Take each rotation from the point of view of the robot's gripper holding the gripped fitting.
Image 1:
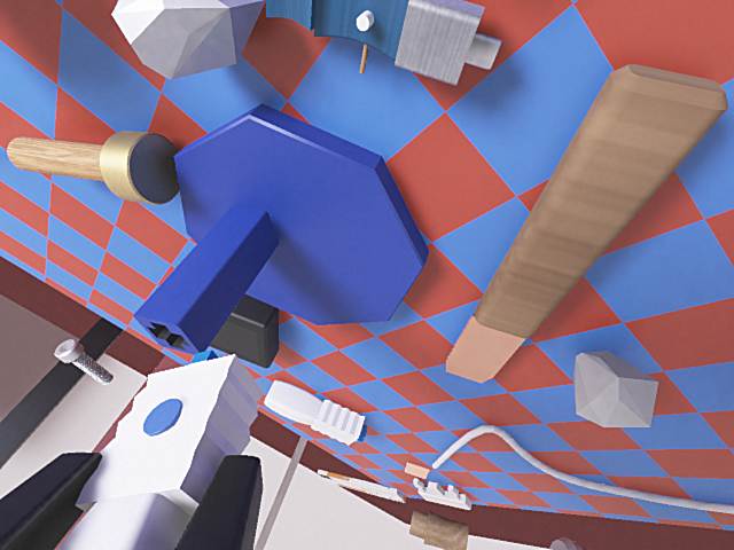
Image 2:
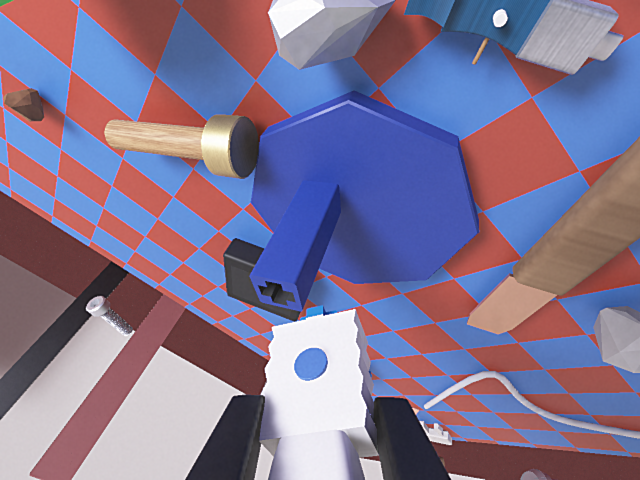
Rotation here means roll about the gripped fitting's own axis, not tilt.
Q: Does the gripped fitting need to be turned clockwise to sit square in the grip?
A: yes
